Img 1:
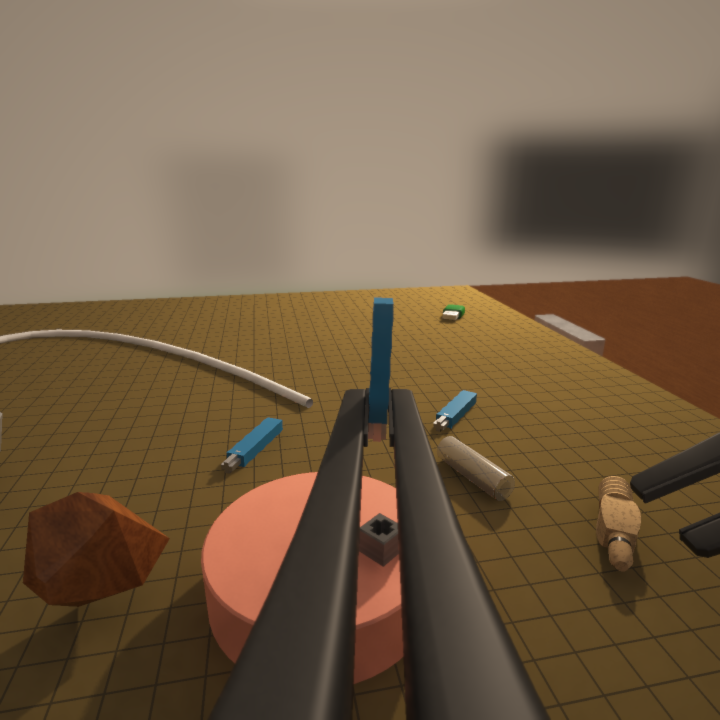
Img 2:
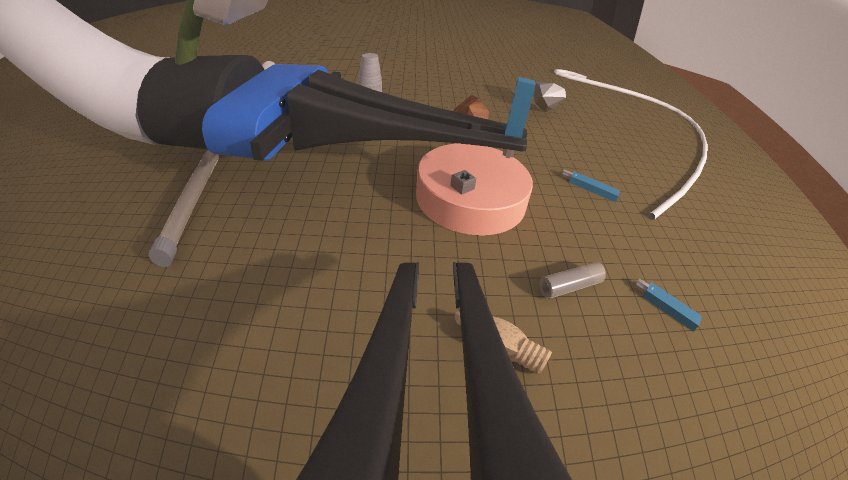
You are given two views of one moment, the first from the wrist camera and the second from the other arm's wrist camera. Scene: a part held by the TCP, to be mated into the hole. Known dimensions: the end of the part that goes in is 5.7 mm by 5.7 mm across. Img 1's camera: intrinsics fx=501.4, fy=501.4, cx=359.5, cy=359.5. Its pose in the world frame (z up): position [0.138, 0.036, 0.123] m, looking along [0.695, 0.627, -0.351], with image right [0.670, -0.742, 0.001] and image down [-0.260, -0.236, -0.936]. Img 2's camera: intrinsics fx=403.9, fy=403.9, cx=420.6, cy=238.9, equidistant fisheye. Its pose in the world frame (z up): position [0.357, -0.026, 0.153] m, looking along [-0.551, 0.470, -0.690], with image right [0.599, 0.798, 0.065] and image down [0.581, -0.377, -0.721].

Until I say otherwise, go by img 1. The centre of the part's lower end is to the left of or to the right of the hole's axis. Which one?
left
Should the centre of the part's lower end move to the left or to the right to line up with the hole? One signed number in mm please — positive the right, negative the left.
+1.9
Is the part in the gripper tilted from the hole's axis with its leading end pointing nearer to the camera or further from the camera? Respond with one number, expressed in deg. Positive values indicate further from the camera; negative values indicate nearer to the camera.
-2
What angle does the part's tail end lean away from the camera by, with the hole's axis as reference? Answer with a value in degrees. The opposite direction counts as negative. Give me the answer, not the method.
+2
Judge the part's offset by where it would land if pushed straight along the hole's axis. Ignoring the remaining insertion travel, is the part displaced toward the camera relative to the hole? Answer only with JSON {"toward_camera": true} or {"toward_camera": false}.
{"toward_camera": false}
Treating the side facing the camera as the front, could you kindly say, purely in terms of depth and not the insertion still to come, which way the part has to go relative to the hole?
Toward the front
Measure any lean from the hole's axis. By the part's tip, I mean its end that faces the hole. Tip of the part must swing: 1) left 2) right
2
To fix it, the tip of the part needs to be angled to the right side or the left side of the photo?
It needs to be angled to the right side.
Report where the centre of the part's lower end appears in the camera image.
(376, 437)
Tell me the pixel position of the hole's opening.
(381, 527)
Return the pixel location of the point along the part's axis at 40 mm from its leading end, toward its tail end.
(382, 313)
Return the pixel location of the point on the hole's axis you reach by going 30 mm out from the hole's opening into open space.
(383, 434)
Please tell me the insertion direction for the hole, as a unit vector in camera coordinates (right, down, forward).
[0.00, 0.94, 0.35]
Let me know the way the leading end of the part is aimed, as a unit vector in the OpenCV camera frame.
[-0.03, 0.95, 0.32]
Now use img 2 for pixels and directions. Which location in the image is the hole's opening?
(464, 175)
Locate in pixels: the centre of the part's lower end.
(507, 155)
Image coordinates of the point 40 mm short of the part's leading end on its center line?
(525, 87)
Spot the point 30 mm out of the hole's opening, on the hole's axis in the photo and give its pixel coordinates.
(471, 128)
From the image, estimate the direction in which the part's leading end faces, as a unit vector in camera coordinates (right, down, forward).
[-0.09, 0.69, 0.72]
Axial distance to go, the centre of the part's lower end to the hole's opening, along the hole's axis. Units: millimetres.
17.3 mm
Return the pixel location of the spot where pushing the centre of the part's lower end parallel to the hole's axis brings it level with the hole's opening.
(501, 181)
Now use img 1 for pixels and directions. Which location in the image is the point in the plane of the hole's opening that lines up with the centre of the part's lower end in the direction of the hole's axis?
(376, 484)
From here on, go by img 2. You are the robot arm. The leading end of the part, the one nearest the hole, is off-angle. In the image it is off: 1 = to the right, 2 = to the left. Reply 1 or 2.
2
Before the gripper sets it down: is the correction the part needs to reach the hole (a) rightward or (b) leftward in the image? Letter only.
b
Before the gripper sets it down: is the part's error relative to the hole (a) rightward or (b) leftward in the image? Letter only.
a
